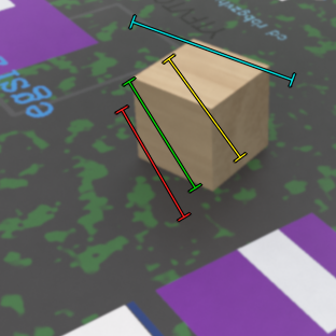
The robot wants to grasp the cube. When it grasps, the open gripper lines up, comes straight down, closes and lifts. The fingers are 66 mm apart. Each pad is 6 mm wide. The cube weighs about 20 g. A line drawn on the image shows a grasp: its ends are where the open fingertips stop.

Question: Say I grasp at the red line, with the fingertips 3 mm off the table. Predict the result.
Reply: It slips out as the fingers close.
